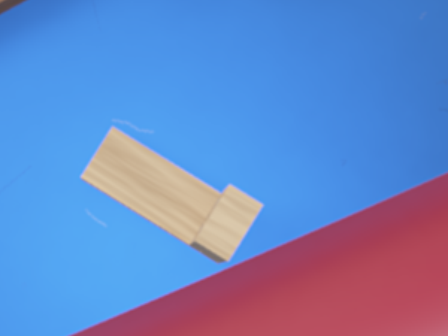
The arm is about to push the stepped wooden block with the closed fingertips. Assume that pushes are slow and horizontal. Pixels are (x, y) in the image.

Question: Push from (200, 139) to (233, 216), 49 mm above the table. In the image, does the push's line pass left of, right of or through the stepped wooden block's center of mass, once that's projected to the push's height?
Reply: Right of it

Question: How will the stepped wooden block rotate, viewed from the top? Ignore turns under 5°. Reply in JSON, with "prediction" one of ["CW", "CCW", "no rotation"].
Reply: {"prediction": "CW"}
